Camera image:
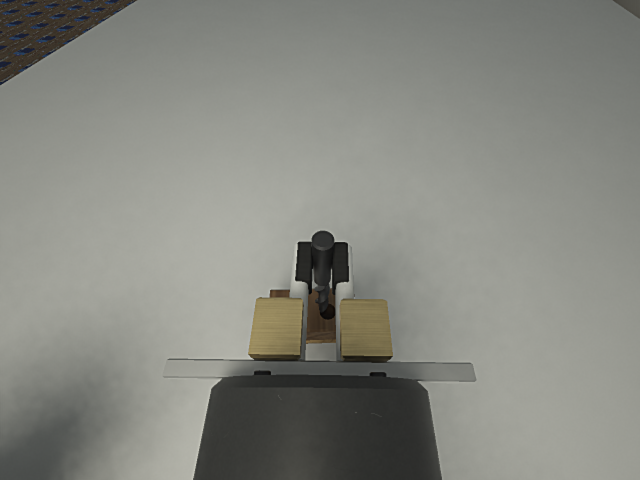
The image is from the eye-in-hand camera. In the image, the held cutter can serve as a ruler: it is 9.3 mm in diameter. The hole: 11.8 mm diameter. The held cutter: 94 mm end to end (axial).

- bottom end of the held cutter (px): (321, 306)

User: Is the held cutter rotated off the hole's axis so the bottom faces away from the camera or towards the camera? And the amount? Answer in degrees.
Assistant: 3° away

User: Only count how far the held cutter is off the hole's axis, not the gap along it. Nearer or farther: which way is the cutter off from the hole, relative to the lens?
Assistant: Farther

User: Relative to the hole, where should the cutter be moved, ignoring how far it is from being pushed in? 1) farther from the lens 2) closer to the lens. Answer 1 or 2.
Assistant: 2
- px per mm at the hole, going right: 1.4
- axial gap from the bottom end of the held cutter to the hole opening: 5.1 mm
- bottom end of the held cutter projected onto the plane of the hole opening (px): (321, 308)
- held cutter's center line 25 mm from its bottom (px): (321, 294)
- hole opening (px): (327, 311)
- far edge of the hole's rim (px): (328, 303)
